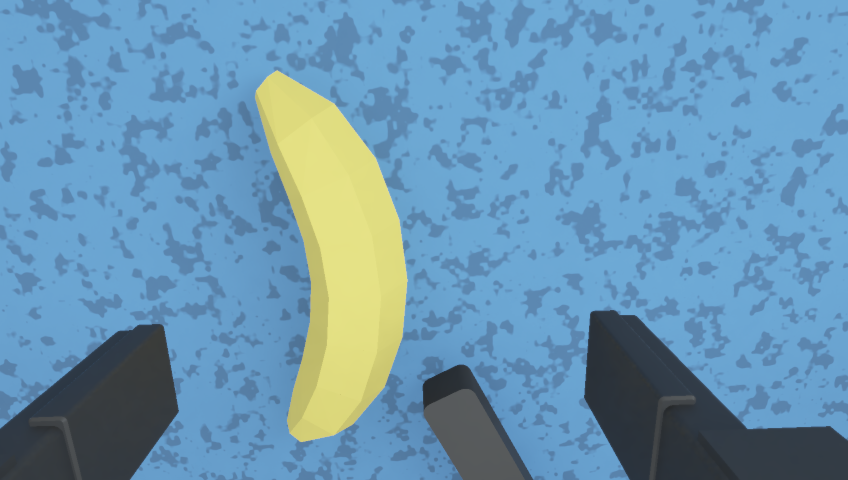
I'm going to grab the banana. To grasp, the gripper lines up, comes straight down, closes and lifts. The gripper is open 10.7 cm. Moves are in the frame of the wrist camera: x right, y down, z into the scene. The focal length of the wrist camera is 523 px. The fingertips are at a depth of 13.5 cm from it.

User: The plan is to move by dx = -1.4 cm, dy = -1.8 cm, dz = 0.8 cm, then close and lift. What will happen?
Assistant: The fingers miss it, and close on air.

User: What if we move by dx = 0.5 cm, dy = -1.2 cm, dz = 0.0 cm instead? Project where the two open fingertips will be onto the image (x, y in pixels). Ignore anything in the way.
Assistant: [191, 322] and [605, 310]

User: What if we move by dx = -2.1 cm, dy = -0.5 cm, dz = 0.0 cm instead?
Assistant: [89, 348] and [504, 335]

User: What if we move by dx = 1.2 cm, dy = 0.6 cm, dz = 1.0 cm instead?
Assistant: [234, 381] and [618, 369]

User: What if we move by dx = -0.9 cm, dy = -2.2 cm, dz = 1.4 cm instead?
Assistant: [164, 280] and [539, 269]

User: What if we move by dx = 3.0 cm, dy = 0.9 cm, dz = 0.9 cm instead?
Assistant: [299, 394] and [685, 382]

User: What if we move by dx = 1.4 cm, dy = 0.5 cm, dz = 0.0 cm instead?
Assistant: [226, 387] and [639, 374]

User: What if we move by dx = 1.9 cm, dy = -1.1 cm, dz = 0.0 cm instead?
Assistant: [245, 325] and [659, 312]

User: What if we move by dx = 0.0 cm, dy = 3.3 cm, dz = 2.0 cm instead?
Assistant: [205, 464] and [565, 452]
